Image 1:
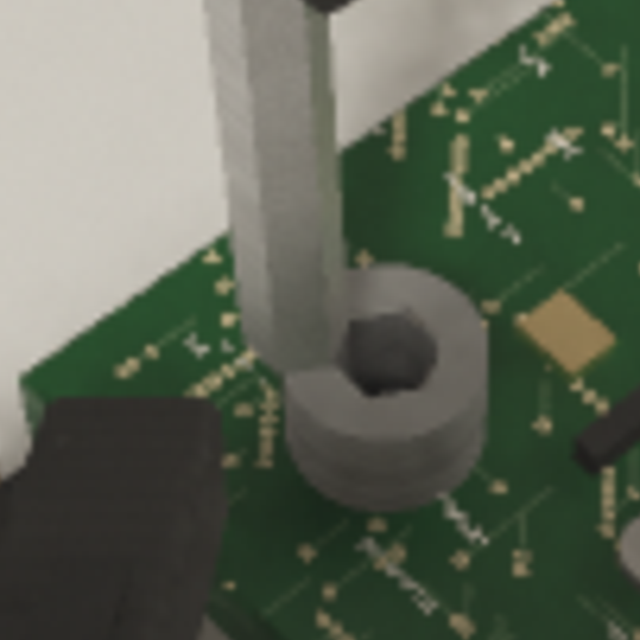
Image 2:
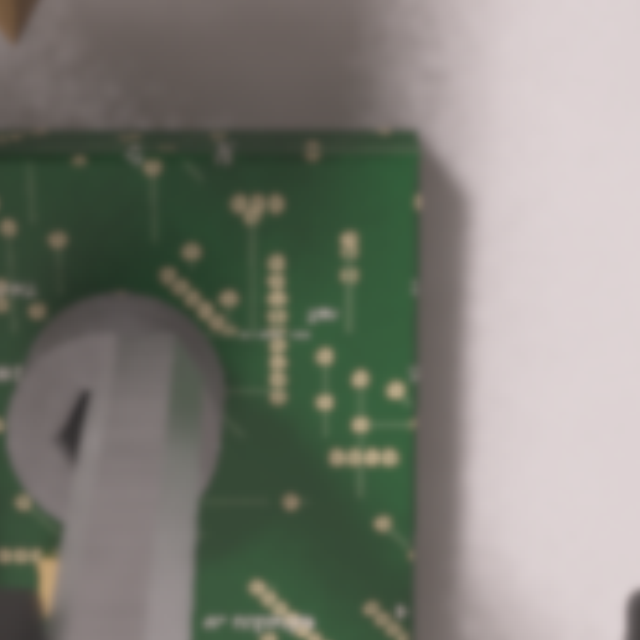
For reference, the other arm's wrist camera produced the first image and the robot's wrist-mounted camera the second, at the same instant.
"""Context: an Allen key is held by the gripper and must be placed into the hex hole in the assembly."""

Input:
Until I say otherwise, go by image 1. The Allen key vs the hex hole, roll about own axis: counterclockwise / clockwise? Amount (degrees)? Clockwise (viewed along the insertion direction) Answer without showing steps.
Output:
0°

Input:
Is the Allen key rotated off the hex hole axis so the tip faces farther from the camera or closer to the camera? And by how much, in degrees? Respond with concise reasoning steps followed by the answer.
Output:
If it were straight, the Allen key would be seen about 34° from end-on
It's seen about 36° from end-on
Its rear end leans 36 - 34 = 2° farther from the camera, so its tip points closer to the camera
So: 2° closer

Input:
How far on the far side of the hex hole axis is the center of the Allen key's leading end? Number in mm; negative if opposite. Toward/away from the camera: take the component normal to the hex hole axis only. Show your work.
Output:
Image 1: tip at (296, 337), hex hole at (384, 350)
Image 2: tip at (148, 378), hex hole at (112, 436)
Let g be the gap along the axis, d the offset away from image 1's camera, and s the offset to the right in image 1
s ≈ -7.1 mm
In image 1 it looks 1.1 mm out along the axis: 0.56 g + 0.83 d + 0.02 s = 1.1
In image 2 it looks 1.6 mm across the axis (right is positive): 0.91 d - 0.41 s = 1.6
Solving: g = 4.4 mm, d = -1.4 mm
So: -1.4
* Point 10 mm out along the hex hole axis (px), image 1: (383, 279)
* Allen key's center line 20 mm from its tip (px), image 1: (282, 180)
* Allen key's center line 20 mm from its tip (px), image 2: (137, 468)
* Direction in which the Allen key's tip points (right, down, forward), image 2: [-0.03, -0.40, 0.91]
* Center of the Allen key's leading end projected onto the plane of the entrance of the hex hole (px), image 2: (152, 361)
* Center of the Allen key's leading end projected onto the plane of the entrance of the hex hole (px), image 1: (298, 367)
